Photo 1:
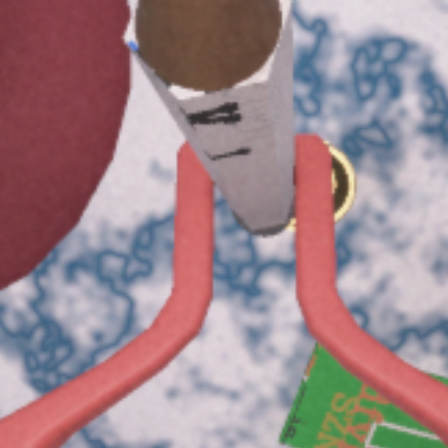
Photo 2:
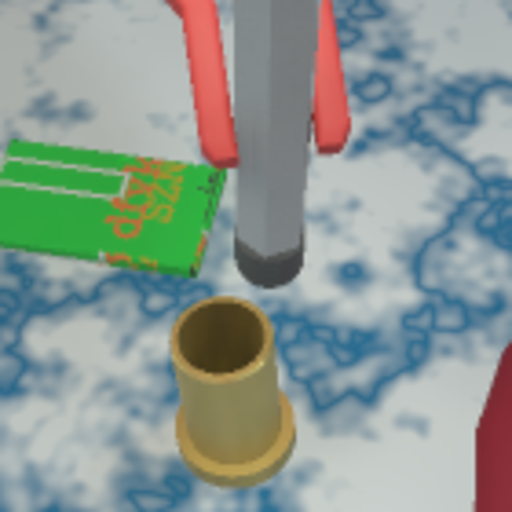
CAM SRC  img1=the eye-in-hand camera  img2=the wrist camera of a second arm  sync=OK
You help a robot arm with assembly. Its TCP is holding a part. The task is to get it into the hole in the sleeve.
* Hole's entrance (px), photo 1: (312, 185)
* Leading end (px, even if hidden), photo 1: (264, 207)
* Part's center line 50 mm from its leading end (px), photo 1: (243, 137)
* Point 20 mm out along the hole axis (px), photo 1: (322, 187)
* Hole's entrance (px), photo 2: (221, 337)
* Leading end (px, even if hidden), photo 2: (269, 261)
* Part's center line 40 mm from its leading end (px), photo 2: (275, 77)
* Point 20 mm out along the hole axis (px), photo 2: (207, 248)
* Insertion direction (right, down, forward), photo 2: [0.04, 0.47, 0.88]
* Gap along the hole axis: 12 mm
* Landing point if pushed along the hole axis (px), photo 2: (273, 311)
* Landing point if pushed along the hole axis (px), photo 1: (263, 204)
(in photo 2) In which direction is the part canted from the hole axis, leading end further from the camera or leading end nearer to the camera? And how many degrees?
Further, 9°
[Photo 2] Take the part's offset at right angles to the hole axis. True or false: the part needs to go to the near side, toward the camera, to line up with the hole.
True
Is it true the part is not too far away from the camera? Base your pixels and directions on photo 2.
No
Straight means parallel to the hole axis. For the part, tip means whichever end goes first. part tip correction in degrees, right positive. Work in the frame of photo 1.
-3
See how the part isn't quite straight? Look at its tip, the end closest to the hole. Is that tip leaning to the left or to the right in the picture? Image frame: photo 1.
Right
